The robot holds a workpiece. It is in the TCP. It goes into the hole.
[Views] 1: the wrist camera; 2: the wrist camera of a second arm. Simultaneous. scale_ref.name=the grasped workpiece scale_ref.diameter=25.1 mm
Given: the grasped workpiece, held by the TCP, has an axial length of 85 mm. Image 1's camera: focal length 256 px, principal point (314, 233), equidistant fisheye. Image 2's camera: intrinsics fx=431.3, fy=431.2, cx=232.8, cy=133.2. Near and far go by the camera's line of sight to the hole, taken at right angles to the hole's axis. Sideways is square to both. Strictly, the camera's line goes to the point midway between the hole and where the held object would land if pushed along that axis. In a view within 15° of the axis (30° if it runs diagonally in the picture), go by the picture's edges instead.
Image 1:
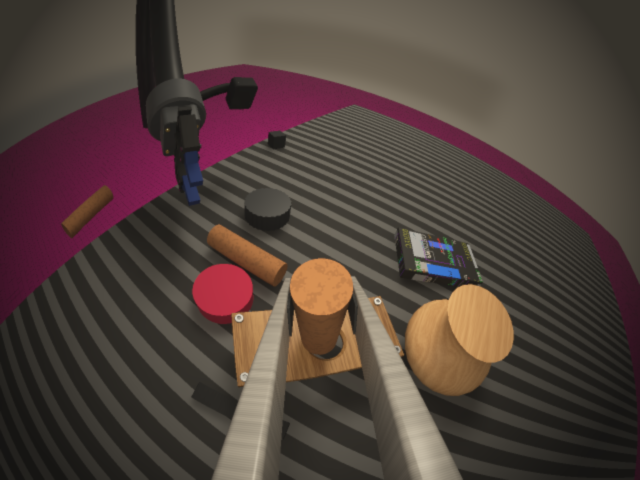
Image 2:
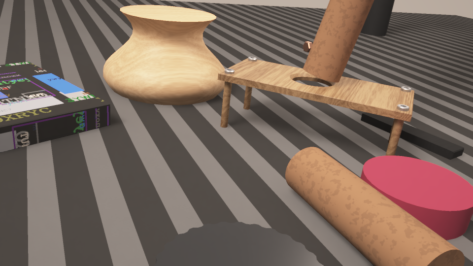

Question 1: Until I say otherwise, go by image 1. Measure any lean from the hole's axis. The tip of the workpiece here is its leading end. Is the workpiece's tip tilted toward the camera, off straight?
No.

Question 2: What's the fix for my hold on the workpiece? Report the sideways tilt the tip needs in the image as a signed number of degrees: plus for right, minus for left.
-5°

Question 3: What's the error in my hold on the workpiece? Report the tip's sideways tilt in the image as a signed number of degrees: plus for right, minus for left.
5°
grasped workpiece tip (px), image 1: (319, 337)
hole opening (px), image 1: (325, 340)
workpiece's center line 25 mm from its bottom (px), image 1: (319, 327)
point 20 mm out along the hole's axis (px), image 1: (331, 329)
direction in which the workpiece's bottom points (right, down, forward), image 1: [0.01, 0.61, 0.80]
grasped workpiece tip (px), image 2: (321, 75)
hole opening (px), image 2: (312, 79)
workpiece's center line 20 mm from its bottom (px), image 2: (332, 46)
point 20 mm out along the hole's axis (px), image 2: (317, 50)
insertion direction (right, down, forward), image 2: [-0.10, 0.91, 0.40]
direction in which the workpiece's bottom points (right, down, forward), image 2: [-0.31, 0.88, 0.36]
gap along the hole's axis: 0.47 cm
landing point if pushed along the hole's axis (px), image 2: (319, 81)
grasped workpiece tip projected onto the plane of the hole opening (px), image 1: (318, 339)

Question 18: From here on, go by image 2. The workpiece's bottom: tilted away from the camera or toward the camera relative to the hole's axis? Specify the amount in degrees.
toward, 4°
